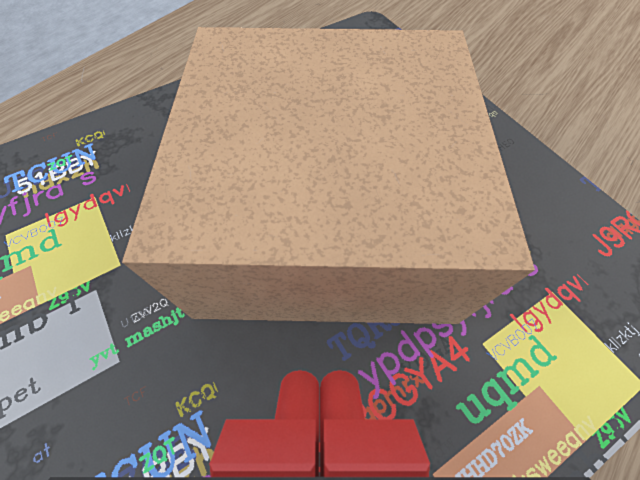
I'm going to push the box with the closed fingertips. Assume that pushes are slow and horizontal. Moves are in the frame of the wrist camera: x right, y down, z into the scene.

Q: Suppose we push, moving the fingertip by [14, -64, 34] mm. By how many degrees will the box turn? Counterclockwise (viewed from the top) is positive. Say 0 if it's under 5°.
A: 6

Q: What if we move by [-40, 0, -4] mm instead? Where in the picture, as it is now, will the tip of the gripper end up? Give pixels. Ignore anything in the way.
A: [203, 396]

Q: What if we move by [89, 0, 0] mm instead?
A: [568, 391]
